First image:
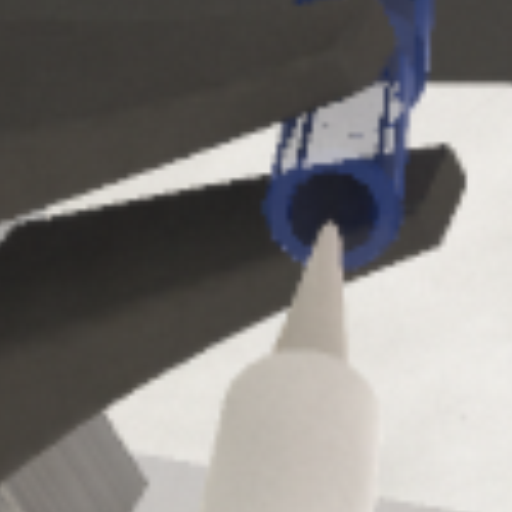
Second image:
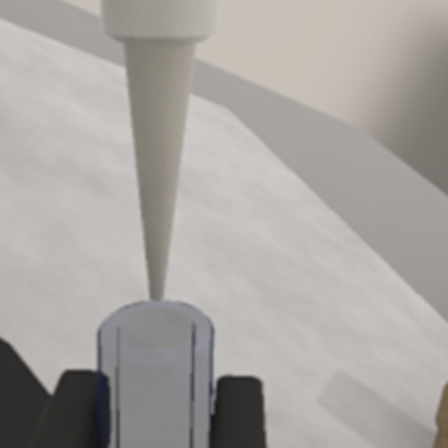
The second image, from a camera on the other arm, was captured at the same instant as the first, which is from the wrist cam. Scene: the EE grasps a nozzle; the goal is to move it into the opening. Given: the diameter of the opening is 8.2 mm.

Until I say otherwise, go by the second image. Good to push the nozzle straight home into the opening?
Yes. It's lined up and straight, so guide it straight in.
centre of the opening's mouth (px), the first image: (332, 212)
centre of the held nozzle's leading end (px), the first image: (329, 231)
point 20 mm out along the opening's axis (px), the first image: (315, 330)
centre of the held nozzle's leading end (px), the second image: (156, 296)
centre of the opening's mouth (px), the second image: (156, 327)
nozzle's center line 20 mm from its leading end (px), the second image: (158, 113)
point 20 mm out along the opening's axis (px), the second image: (158, 145)
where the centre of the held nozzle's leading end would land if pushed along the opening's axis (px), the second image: (156, 327)
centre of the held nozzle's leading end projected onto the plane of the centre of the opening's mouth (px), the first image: (332, 212)
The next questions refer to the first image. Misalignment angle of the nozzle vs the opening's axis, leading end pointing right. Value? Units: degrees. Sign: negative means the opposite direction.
0
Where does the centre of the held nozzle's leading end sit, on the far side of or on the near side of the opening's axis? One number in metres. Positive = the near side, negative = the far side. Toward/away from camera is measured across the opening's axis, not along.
0.0000
